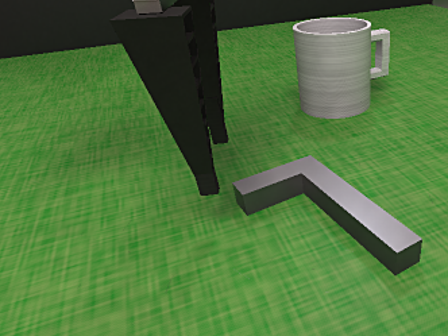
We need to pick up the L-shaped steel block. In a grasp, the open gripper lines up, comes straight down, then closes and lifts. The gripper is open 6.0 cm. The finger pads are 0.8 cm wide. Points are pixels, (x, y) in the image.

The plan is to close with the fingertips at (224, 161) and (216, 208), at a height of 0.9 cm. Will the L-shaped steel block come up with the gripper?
No.
